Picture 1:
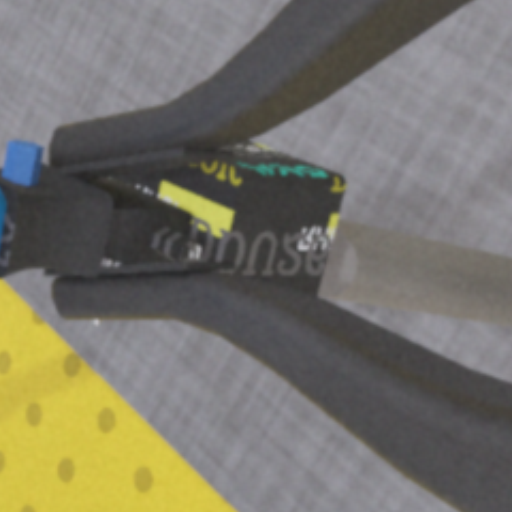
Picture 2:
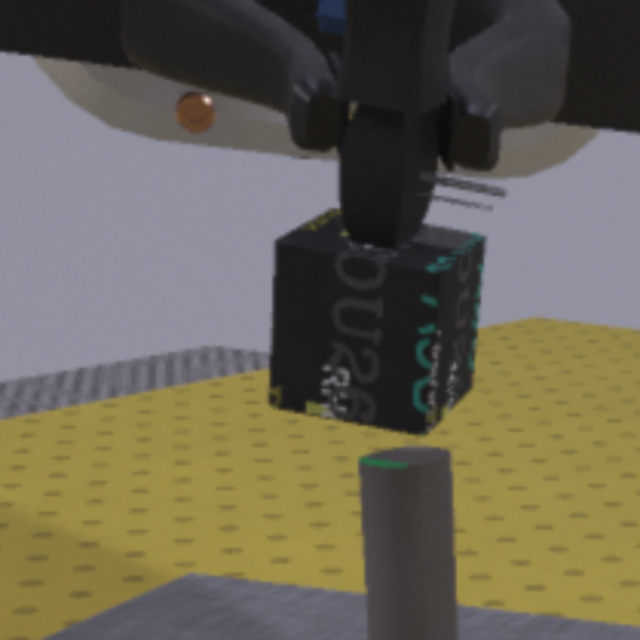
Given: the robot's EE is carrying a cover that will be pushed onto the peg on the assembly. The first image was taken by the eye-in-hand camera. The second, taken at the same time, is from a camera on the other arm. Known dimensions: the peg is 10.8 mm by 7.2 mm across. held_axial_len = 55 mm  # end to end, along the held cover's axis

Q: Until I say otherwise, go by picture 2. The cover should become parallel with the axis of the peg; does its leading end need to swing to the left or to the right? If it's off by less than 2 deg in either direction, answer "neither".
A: Right

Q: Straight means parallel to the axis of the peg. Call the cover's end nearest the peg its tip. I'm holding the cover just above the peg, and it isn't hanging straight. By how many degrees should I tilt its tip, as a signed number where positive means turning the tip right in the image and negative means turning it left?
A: 7°

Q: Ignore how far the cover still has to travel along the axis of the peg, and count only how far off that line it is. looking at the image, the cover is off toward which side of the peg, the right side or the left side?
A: the left side

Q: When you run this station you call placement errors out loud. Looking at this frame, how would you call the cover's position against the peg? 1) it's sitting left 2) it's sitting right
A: 1

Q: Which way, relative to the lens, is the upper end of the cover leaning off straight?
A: Toward the lens

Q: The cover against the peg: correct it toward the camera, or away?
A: away

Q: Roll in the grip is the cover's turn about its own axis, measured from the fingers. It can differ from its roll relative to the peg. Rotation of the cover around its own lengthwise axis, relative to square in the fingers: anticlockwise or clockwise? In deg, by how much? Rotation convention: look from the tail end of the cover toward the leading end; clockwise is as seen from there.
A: Clockwise, 21 deg

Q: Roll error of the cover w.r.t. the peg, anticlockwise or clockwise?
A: Anticlockwise
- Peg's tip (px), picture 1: [320, 255]
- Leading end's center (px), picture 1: [268, 222]
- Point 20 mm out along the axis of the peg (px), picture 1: [206, 233]
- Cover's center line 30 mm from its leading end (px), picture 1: [52, 217]
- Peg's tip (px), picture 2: [405, 456]
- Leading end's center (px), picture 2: [373, 397]
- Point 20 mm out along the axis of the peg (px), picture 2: [396, 253]
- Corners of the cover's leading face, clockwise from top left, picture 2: [264, 407], [325, 360], [474, 388], [426, 438]
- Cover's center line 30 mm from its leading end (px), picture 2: [395, 81]
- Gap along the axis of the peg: 6.5 mm
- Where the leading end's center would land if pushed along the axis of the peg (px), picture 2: [377, 462]
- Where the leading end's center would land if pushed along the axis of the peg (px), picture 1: [303, 229]
